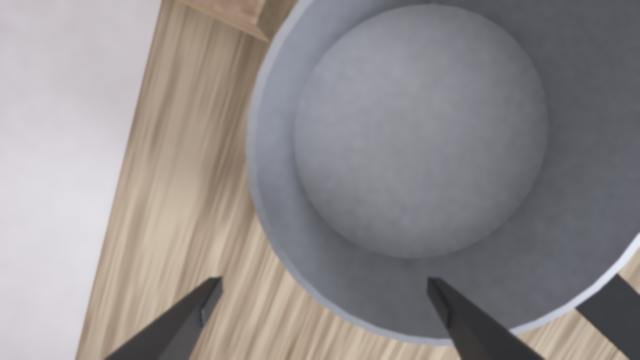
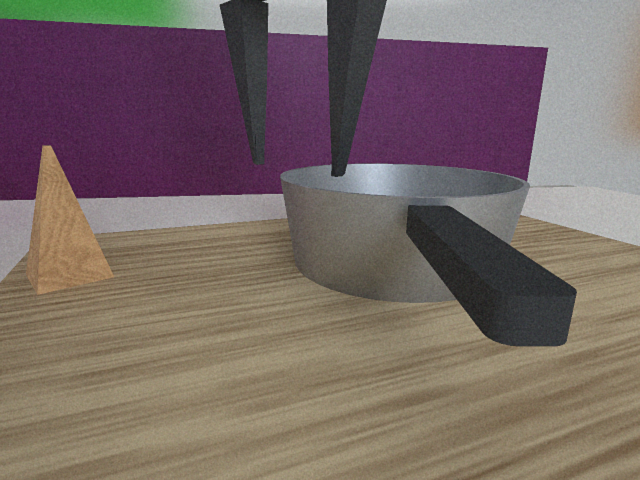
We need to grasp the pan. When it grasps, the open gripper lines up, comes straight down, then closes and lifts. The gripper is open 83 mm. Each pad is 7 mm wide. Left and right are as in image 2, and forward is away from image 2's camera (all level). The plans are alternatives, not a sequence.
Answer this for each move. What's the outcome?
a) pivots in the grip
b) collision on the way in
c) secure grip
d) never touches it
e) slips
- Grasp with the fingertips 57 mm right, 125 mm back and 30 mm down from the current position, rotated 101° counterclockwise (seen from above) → b
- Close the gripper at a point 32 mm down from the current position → a
